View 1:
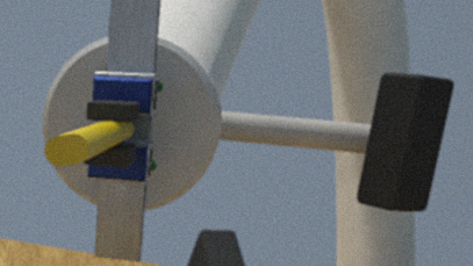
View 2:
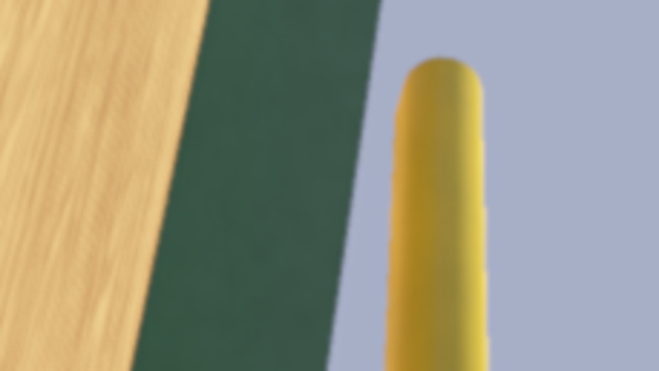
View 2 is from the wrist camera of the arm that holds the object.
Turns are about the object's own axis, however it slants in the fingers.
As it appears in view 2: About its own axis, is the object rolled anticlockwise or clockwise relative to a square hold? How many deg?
clockwise, 12 degrees
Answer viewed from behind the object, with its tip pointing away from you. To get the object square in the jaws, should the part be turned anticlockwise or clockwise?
anticlockwise
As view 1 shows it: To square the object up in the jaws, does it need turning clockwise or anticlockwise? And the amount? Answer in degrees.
clockwise, 12 degrees
